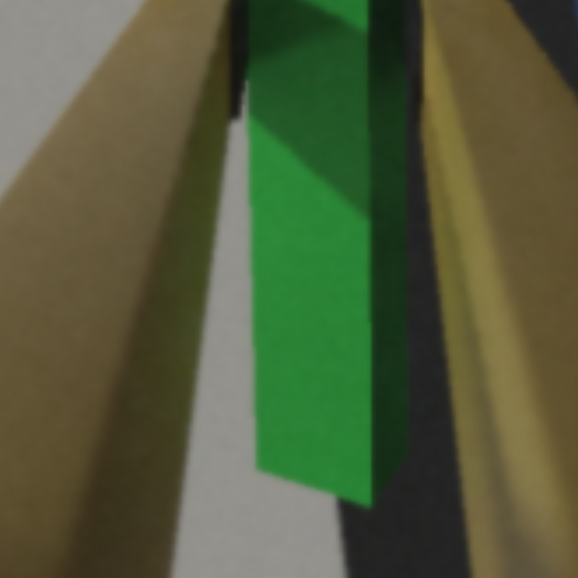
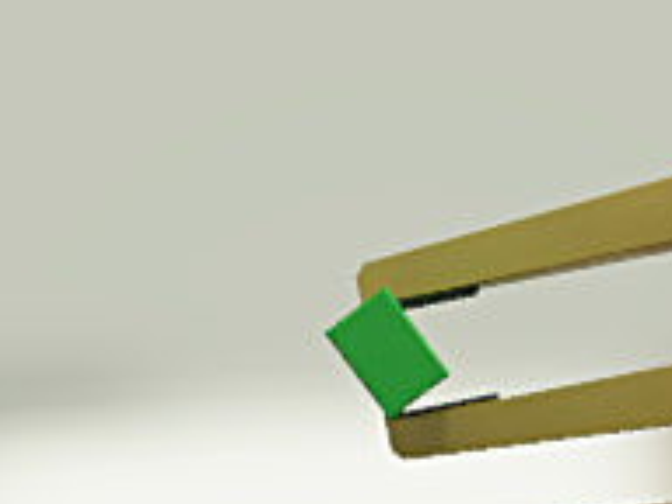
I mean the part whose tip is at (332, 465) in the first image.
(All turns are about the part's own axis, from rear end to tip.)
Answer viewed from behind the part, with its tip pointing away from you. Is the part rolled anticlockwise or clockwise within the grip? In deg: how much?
25 degrees clockwise
